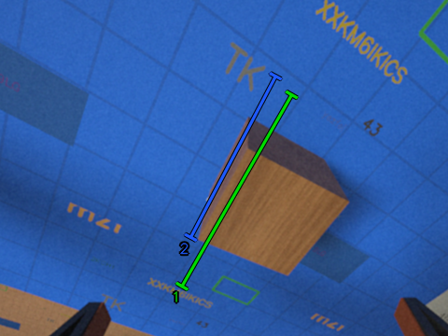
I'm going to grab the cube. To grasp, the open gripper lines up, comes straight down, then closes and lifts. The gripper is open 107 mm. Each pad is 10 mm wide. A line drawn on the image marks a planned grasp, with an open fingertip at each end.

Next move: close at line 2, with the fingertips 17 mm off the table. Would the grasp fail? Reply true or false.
false
